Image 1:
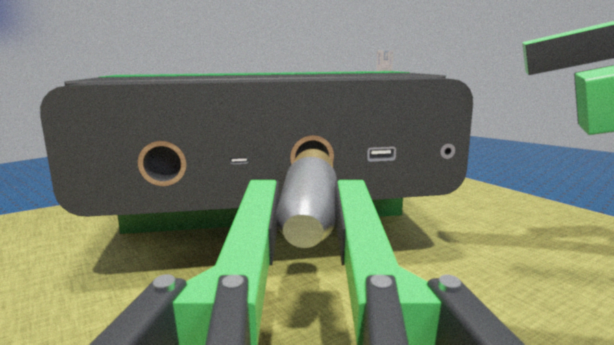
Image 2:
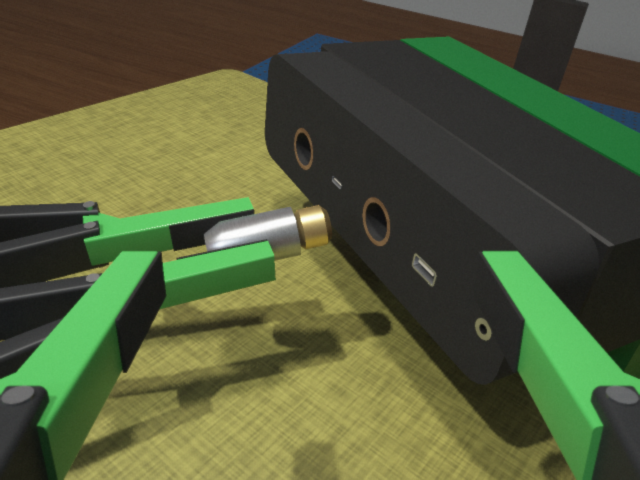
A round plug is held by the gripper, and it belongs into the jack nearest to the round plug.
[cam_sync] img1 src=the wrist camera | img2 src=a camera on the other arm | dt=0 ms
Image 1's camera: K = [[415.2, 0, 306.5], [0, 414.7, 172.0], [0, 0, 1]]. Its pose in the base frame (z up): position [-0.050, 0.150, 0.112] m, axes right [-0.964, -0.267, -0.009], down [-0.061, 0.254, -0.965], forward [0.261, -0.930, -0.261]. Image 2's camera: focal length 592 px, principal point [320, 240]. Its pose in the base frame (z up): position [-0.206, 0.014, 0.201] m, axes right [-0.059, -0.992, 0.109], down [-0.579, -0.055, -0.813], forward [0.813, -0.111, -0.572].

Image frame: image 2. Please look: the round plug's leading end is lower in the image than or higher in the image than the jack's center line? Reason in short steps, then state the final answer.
Tip at [328, 223], jack at [376, 221]
Gap along the axis ≈ 21.6 mm
Pushed straight in, it lands at [372, 214]
Its miss has a component of 7.6 px up in the image
Scale that way ≈ 2.36 px/mm
Offset = 7.6 / 2.36 = 3.2 mm
Final answer: higher
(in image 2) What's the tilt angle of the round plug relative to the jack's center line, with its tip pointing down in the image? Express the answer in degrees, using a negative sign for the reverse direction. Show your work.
Tip at [328, 223]
30 mm back along its center line: [256, 239]
If it were straight, that would be at [260, 237]
The difference has a component of 0.9 px down in the image
At about 2.54 px/mm, that's 0.9 / 2.54 = 0.4 mm
Its back end leans asin(0.4 / 30) = 1° that way, so its tip points up in the image
Final answer: -1
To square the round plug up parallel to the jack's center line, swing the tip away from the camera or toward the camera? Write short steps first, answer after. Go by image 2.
If it were straight, the round plug would be seen about 63° from end-on
It's seen about 81° from end-on
Its back end leans 81 - 63 = 18° away from the camera, so its tip points toward the camera
Final answer: away
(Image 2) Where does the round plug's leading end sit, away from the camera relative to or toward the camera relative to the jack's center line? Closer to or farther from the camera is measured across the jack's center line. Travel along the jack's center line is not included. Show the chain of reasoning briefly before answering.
Image 2: tip at [328, 223], jack at [376, 221]
Image 1: tip at [313, 164], jack at [312, 157]
Let g be the gap along the axis, d the offset away from image 2's camera, and s the offset downward in image 2
s ≈ -3.2 mm
In image 2 it looks 19.1 mm out along the axis: 0.85 g + 0.52 d = 19.1
In image 1 it looks -1.4 mm across the axis (right is positive): -1.0 d + 0.05 s = -1.4
Solving: g = 21.7 mm, d = 1.2 mm
Final answer: away
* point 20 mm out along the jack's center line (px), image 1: [319, 167]
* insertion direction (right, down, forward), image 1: [-0.15, -0.26, 0.95]
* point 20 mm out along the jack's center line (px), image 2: [334, 230]
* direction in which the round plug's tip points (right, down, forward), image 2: [0.97, -0.21, 0.14]
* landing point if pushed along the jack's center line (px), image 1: [306, 153]
